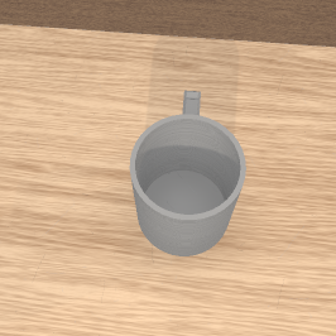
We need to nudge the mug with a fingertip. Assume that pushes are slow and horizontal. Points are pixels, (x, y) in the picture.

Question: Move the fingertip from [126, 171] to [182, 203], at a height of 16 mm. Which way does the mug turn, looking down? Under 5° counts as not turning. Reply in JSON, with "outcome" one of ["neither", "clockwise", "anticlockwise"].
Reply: {"outcome": "anticlockwise"}
